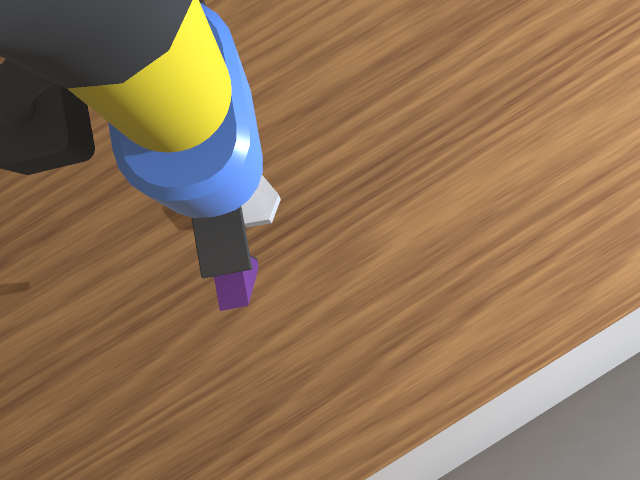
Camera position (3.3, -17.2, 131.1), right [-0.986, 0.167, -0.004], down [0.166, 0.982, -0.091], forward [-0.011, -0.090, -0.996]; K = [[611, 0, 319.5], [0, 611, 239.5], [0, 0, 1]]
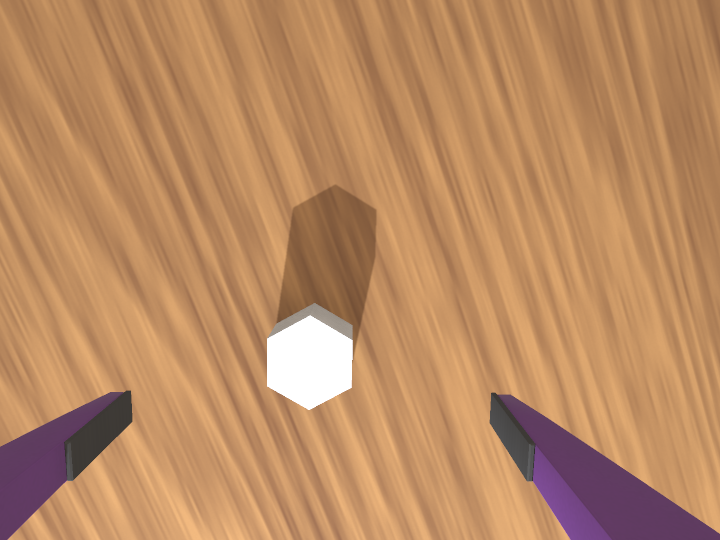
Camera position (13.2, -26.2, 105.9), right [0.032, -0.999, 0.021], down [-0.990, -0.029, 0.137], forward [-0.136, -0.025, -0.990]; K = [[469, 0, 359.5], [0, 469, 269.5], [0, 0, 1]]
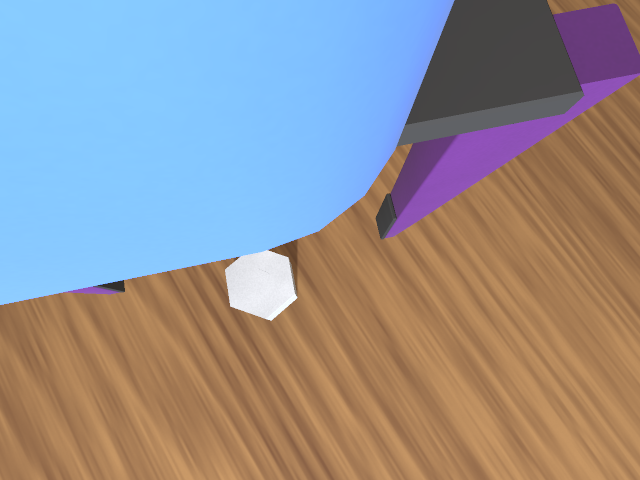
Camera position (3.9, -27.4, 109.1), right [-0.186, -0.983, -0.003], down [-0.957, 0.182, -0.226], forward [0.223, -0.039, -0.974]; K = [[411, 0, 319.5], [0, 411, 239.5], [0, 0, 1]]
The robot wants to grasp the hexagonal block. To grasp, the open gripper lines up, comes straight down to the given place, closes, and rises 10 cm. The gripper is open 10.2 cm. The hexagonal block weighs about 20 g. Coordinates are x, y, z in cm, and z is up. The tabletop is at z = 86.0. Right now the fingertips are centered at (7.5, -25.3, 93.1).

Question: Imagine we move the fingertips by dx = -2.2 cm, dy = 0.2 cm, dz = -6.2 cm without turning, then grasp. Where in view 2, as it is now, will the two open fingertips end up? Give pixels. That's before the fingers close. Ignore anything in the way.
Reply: (196, 393) and (438, 394)

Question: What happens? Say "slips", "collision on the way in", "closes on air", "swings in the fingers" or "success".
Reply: slips

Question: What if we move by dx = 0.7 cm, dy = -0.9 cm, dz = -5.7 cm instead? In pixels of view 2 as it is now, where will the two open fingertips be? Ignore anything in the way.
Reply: (219, 329) and (472, 331)

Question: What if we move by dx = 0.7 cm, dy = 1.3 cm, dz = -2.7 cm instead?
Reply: (128, 352) and (430, 354)
